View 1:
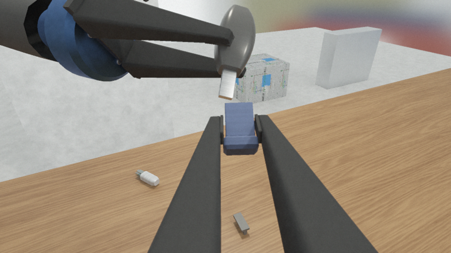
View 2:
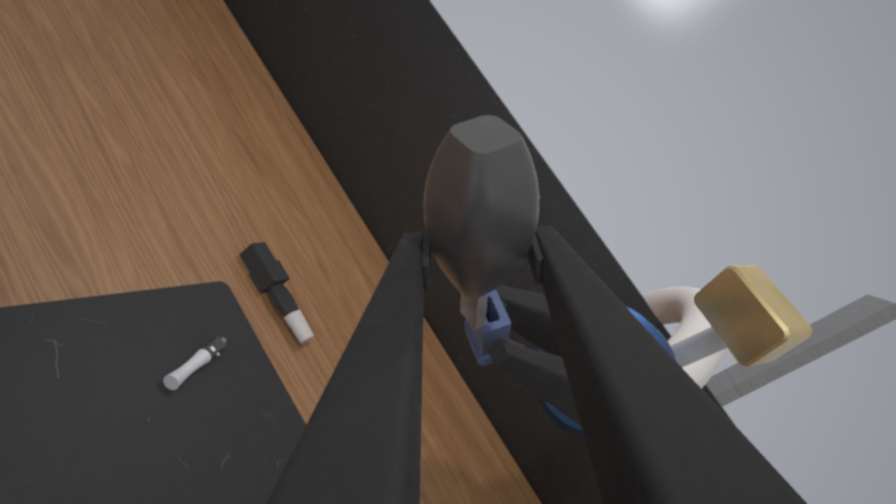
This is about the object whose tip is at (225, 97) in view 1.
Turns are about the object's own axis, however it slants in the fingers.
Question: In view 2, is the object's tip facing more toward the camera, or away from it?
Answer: away

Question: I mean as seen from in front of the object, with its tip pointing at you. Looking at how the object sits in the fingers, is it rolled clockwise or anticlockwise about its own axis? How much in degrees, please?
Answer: clockwise, 30.9 degrees

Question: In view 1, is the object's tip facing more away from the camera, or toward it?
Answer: toward

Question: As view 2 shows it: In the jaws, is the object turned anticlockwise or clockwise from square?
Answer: anticlockwise

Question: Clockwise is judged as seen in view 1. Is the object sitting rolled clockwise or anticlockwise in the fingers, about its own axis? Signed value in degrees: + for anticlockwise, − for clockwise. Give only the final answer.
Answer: -30.9

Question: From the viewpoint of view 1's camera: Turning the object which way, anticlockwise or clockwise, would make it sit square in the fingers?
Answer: anticlockwise
